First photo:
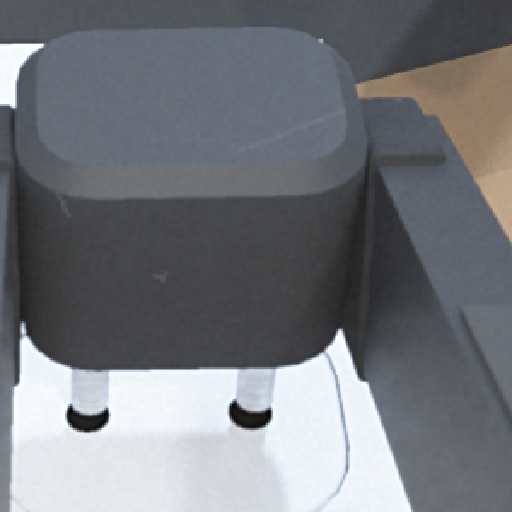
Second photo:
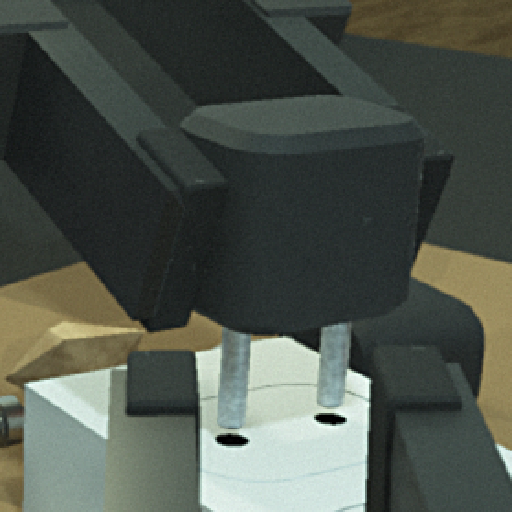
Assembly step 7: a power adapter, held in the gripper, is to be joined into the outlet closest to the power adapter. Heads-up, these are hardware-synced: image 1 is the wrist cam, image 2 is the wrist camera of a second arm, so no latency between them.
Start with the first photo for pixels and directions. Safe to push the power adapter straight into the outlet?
Yes. It's lined up and straight, so slide it straight in.
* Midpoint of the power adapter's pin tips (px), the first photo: (171, 401)
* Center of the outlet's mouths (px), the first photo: (169, 413)
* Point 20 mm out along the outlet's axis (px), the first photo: (175, 297)
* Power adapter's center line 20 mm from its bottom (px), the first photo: (178, 282)
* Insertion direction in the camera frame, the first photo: [0.01, 0.72, 0.70]
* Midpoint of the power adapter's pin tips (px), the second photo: (281, 414)
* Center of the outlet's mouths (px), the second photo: (281, 429)
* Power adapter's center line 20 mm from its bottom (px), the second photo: (290, 291)
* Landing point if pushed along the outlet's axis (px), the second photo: (280, 429)
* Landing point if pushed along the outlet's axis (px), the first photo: (171, 414)
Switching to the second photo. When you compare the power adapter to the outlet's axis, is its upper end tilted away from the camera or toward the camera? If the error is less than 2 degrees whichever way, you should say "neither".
neither
